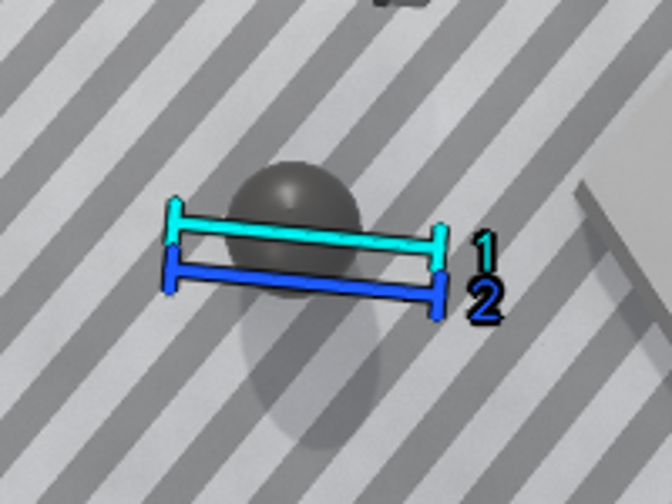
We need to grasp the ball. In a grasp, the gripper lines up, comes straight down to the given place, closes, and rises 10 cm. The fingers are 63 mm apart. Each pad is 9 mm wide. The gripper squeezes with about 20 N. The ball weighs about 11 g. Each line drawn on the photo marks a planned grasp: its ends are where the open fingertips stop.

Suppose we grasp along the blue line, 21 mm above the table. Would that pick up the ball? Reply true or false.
false
